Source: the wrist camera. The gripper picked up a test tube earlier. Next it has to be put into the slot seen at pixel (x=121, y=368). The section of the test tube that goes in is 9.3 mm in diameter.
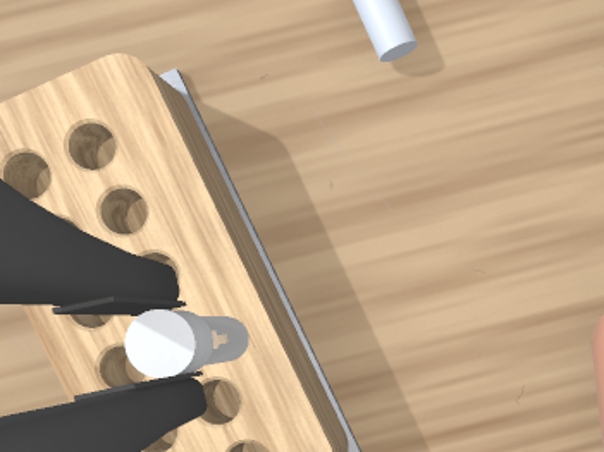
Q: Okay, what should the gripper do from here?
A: Move the test tube 4 mm down in the image and 37 mm away from the camera. Then slide it straight in.

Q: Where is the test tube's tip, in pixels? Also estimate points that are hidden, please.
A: (227, 338)

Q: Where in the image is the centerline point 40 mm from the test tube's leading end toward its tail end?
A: (162, 343)

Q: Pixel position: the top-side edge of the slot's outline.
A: (118, 346)

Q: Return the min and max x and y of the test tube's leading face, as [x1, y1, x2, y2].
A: [206, 318, 247, 359]

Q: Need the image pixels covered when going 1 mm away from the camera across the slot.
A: 4.1

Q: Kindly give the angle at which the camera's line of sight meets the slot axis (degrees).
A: 21°

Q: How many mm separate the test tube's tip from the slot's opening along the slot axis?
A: 39 mm

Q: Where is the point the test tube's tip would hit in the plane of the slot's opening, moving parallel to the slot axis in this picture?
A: (268, 335)

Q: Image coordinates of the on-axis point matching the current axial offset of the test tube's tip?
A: (49, 378)
